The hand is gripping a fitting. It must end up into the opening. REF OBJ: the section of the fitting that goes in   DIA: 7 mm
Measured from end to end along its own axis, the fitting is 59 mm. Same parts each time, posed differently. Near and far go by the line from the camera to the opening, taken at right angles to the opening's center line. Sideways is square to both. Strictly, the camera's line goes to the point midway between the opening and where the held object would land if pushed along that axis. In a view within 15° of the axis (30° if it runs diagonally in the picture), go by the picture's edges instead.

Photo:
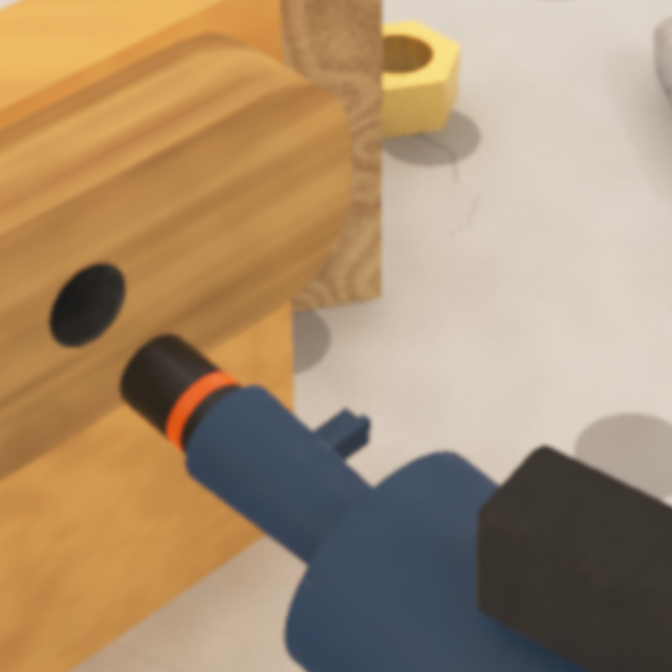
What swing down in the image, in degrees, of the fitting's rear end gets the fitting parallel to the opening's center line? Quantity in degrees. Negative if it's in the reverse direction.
-2

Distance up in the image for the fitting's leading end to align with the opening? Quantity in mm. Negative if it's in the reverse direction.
1

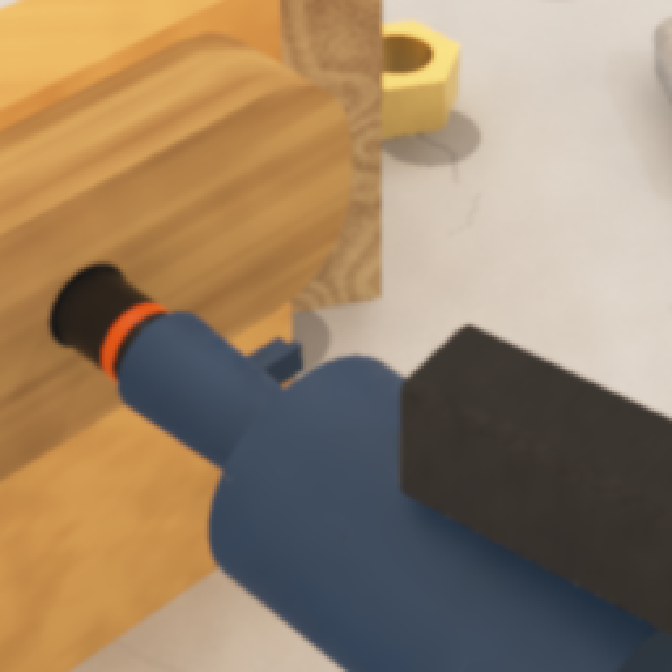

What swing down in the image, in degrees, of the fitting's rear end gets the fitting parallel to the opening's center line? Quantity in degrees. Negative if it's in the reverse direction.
0

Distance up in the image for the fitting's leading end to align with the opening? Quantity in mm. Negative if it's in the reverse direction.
0

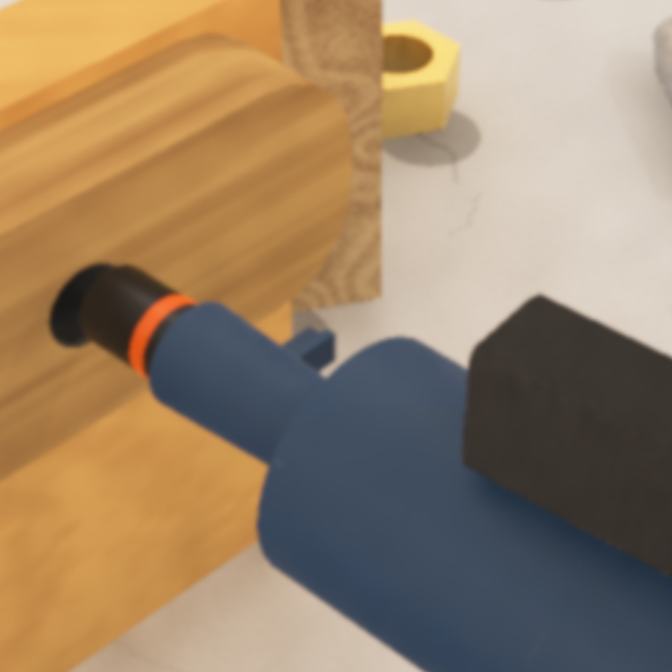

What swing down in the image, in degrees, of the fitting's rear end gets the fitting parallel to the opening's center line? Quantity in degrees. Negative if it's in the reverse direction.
3

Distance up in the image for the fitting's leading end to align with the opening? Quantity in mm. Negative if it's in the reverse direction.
-1

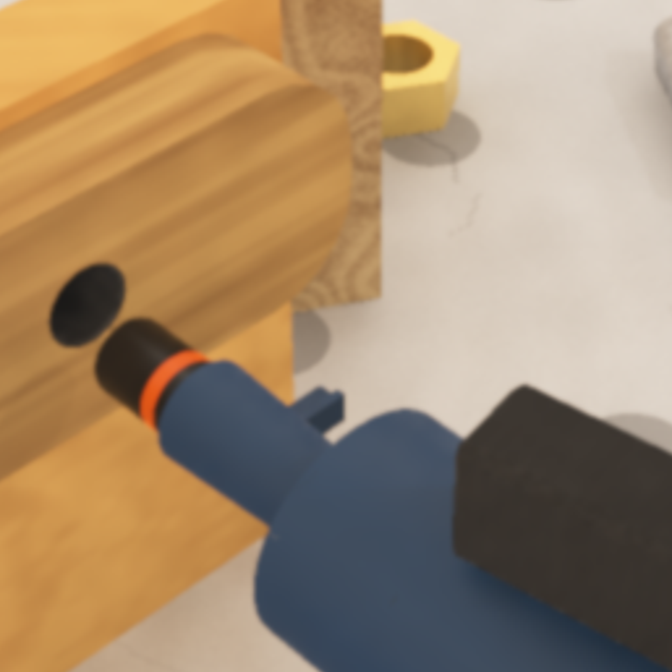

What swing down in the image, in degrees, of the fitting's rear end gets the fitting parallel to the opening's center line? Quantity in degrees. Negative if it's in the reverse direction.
0

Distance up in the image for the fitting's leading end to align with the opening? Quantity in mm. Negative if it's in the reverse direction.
1

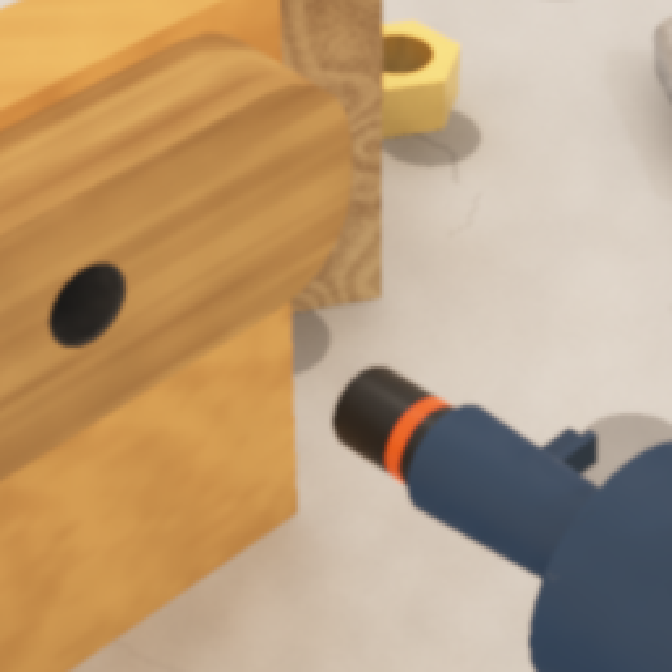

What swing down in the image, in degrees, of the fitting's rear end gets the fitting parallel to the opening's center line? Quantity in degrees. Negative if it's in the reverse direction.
3

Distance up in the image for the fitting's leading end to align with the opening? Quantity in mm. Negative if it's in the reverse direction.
-7
